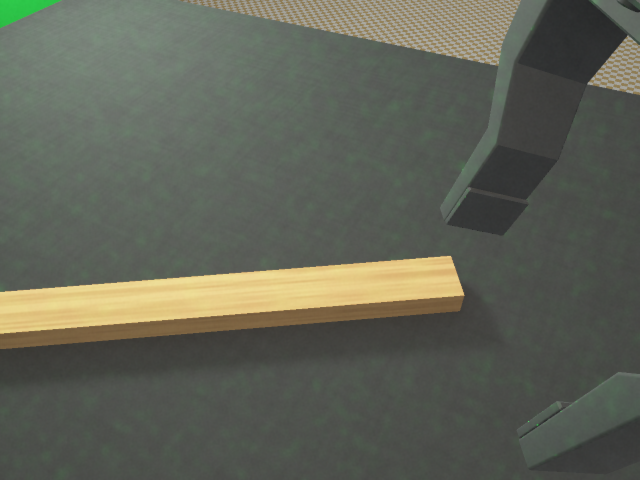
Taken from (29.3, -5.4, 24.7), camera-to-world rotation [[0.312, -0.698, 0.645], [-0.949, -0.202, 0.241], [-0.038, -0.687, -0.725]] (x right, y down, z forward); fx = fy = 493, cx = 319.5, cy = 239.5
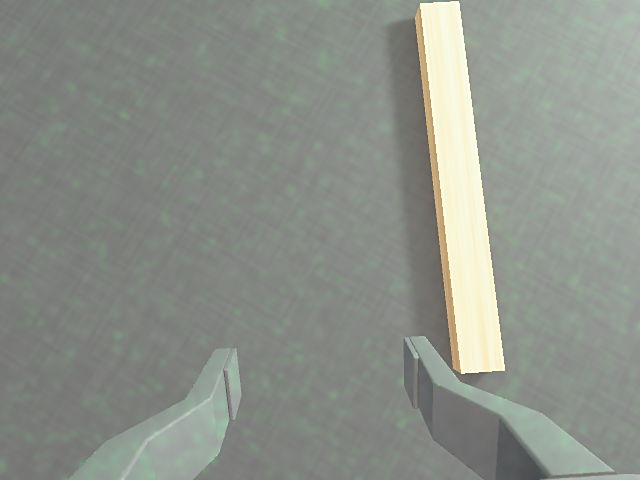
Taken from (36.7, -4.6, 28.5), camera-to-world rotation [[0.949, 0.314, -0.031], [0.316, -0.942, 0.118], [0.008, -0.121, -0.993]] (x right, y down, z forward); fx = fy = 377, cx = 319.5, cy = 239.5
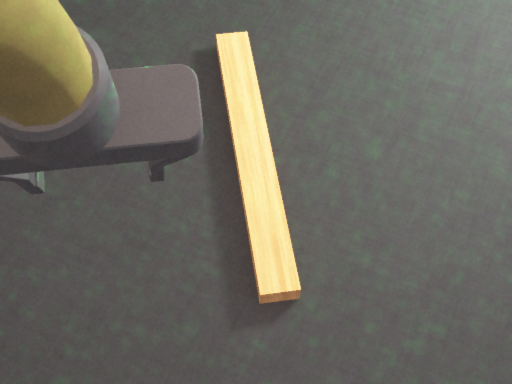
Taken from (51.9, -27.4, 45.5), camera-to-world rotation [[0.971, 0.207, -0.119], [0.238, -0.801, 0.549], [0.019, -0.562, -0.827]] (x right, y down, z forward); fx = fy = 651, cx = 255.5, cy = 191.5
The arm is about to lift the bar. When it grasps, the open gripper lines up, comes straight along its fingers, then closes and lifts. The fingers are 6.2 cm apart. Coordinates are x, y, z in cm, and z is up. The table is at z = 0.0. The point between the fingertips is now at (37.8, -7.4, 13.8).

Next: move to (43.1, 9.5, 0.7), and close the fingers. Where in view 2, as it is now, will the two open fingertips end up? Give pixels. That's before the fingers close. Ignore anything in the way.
(414, 139) and (494, 135)

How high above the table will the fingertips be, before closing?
0.7 cm

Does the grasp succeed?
Yes

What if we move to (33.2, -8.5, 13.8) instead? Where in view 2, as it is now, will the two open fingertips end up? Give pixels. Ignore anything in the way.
(114, 362) and (279, 351)

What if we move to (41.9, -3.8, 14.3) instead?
(374, 315) and (539, 305)
